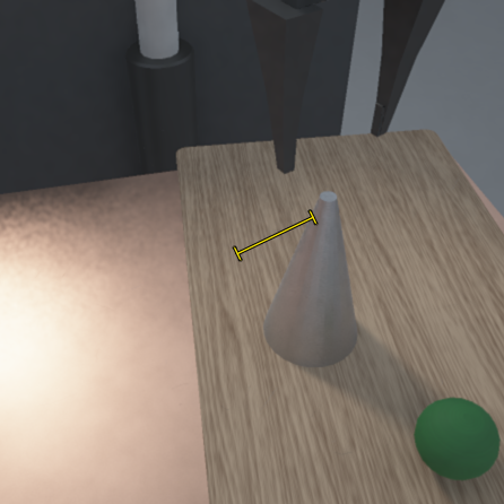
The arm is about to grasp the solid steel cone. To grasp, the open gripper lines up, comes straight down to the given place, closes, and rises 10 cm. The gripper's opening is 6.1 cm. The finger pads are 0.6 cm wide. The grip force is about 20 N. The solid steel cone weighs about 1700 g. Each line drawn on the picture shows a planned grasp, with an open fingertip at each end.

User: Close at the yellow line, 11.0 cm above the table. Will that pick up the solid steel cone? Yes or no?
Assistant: No
